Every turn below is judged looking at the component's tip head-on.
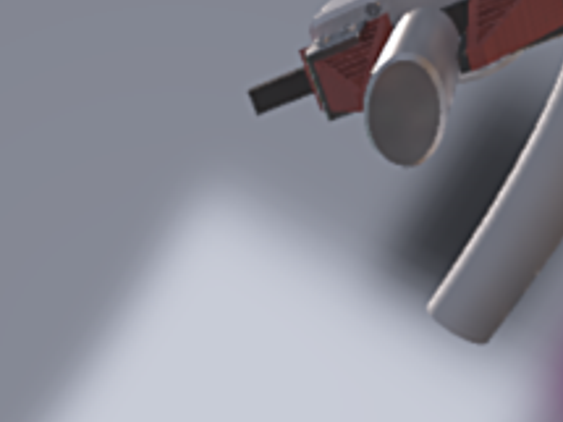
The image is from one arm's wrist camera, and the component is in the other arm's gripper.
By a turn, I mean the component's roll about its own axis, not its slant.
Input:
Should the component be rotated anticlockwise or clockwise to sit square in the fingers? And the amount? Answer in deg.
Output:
anticlockwise, 16°
